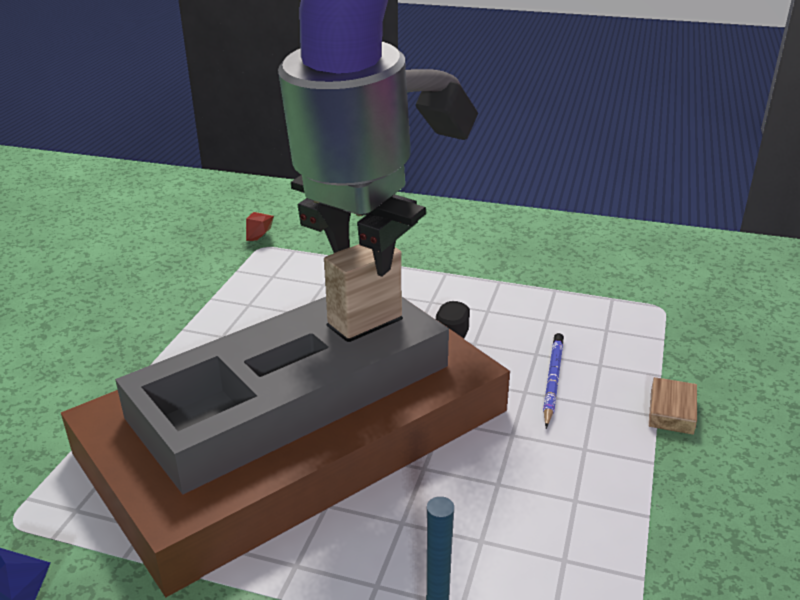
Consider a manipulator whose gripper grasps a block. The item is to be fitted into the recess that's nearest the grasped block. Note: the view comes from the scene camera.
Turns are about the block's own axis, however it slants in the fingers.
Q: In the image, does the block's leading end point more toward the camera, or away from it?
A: Away

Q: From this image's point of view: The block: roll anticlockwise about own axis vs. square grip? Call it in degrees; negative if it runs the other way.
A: -17

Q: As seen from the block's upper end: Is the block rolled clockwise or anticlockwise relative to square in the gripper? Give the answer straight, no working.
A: Clockwise

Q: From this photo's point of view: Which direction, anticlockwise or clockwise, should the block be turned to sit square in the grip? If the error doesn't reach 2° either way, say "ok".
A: Anticlockwise

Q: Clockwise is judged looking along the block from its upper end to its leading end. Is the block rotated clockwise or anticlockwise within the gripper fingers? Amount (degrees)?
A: 17° clockwise
